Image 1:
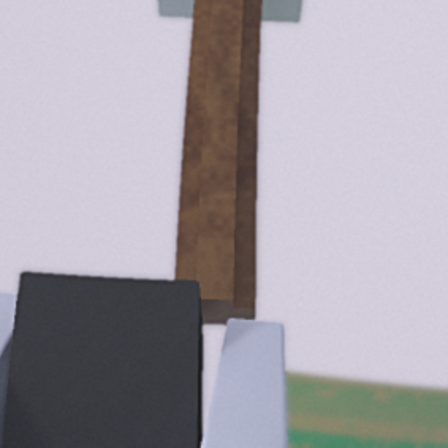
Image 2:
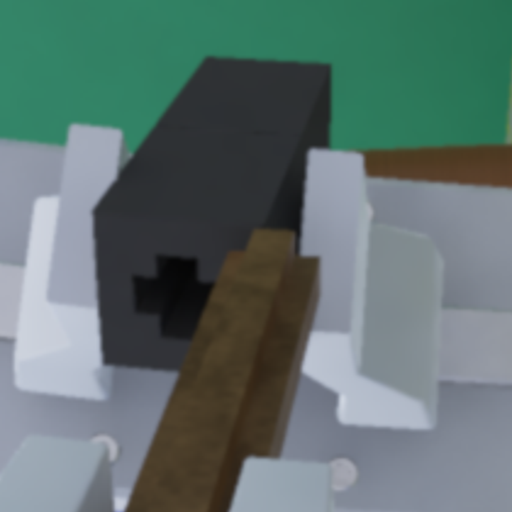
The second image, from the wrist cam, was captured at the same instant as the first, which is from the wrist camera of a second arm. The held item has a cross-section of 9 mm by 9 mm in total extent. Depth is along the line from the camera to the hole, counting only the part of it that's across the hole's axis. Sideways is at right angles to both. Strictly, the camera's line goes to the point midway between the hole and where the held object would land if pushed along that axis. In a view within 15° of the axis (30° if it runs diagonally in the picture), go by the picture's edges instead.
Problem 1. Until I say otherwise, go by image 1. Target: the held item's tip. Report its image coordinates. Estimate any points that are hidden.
(215, 312)
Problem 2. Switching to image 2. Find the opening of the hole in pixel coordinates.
(178, 298)
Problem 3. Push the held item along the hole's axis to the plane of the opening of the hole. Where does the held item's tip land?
(277, 267)
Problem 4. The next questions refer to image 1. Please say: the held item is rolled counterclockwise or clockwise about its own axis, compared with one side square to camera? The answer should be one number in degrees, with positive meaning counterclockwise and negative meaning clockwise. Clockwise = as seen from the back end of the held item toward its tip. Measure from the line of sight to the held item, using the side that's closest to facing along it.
-1
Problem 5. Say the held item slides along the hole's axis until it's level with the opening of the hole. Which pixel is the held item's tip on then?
(214, 323)
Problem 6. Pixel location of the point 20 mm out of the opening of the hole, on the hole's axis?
(131, 141)
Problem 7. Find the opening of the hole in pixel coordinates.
(118, 305)
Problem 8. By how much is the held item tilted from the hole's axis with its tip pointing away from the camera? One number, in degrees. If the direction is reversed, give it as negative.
1
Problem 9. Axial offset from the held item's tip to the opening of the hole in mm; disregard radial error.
1 mm
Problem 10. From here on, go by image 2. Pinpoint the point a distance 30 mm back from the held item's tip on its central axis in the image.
(222, 433)
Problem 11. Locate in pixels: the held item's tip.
(275, 271)
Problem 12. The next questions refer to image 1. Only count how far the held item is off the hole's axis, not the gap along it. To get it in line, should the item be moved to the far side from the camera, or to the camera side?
To the camera side, 4 mm.
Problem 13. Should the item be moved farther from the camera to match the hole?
No
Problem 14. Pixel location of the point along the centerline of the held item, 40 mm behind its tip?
(227, 19)
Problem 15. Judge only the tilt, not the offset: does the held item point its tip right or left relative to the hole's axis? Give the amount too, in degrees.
0°
